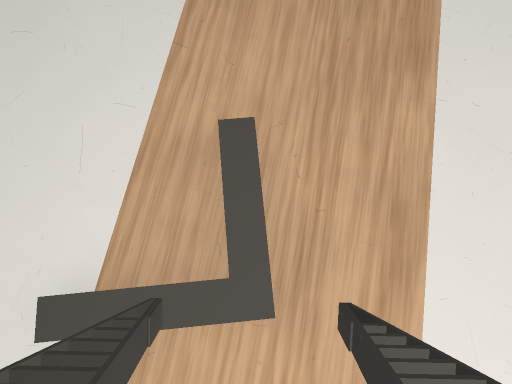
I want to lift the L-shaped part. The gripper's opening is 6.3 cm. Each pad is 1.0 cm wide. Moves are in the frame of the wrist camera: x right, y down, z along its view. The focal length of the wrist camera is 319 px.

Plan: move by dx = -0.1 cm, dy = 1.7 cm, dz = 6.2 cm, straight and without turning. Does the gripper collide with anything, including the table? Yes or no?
No

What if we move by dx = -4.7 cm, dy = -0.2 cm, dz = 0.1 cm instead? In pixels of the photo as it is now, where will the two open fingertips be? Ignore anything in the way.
[31, 304] and [206, 308]

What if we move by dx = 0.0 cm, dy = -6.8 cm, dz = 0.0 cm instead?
[162, 121] and [338, 126]

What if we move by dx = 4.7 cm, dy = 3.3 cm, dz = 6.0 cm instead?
[280, 330] and [395, 332]

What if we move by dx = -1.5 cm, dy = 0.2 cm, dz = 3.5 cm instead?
[152, 288] and [286, 291]

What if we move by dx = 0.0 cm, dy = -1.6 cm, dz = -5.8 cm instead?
[67, 343] and [420, 351]

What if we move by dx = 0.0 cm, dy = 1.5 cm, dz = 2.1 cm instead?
[177, 327] and [325, 331]

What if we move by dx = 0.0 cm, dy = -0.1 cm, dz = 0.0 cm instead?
[162, 310] and [338, 314]
